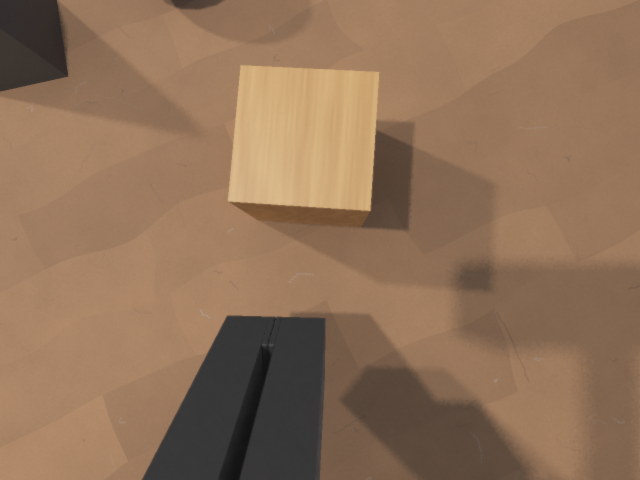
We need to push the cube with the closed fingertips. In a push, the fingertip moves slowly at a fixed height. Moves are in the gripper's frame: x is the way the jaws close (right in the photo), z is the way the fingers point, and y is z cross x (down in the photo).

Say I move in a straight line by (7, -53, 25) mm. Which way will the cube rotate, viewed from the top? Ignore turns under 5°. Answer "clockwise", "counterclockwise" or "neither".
neither
